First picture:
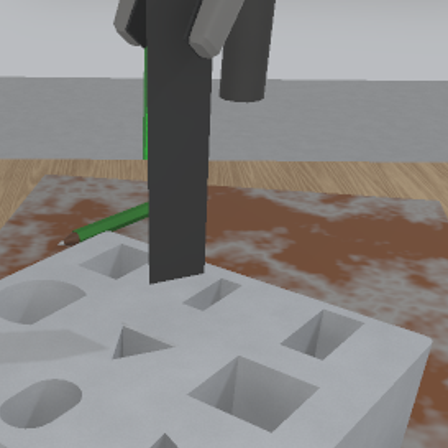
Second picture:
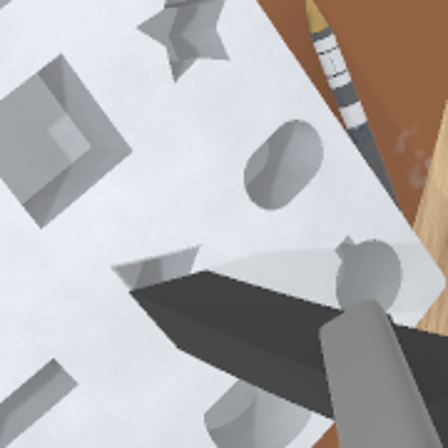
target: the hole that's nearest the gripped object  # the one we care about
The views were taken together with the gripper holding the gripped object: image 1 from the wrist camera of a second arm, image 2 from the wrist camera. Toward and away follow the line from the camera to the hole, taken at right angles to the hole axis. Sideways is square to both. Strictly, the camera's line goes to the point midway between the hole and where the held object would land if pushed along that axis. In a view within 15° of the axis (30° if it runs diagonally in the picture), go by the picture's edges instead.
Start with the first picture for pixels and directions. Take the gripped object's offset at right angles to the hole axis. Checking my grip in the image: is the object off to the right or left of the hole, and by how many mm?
Right, 11.7 mm
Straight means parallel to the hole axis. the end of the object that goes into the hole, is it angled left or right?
right
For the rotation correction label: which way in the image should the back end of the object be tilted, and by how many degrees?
Right, 2°
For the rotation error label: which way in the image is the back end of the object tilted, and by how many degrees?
Left, 2°
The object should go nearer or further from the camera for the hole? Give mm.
Nearer, 2.3 mm.
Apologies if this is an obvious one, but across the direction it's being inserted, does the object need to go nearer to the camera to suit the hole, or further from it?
nearer
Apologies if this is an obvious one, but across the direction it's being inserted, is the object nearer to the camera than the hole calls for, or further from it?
further
